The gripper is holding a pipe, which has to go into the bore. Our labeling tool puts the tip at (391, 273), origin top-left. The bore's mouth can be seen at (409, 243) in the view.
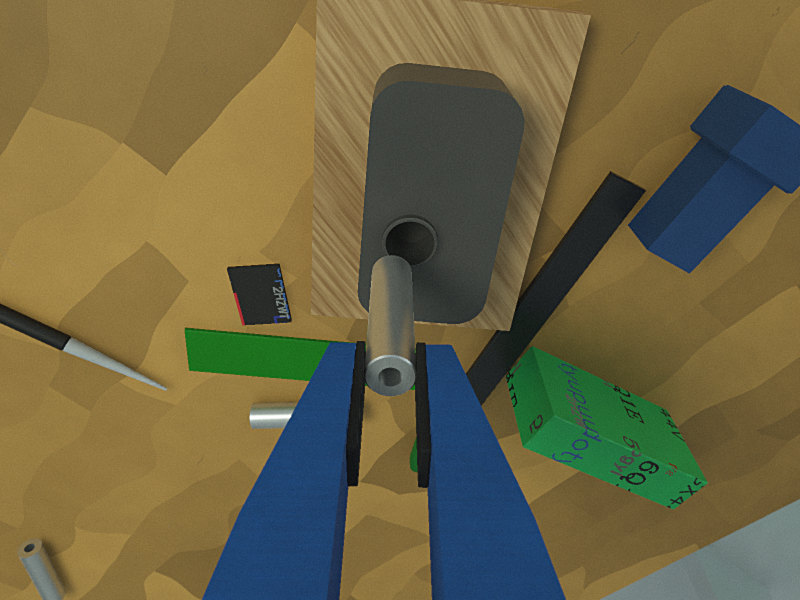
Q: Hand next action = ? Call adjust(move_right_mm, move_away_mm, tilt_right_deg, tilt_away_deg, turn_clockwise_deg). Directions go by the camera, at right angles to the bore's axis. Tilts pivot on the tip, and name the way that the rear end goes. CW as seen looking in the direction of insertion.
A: adjust(6.5, -5.6, 0, 2, 0)
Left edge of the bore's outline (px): (385, 244)
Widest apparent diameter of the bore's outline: 49 px
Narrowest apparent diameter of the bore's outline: 43 px
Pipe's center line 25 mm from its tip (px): (391, 311)
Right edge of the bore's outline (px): (434, 243)
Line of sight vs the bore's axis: 28°
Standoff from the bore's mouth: 11.1 mm
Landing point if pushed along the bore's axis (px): (392, 257)
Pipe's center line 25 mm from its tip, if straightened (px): (391, 313)
